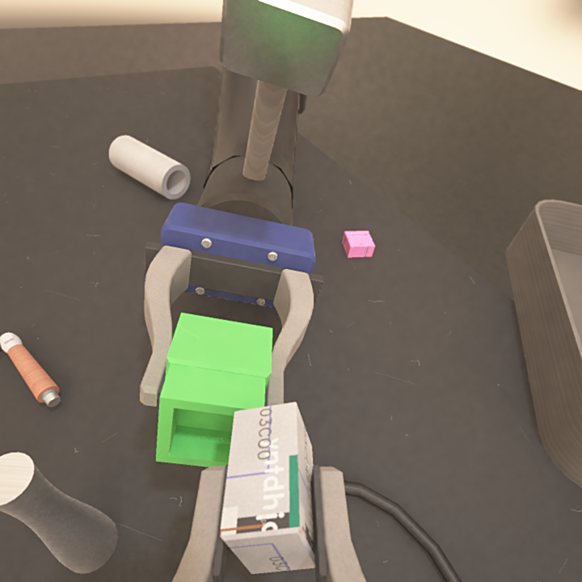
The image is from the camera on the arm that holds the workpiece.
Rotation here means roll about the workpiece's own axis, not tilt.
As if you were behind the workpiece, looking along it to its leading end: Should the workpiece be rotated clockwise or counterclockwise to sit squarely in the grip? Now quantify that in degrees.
Clockwise, 15 degrees
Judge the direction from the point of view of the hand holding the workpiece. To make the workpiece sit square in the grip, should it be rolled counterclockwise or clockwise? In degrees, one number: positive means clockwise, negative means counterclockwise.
15
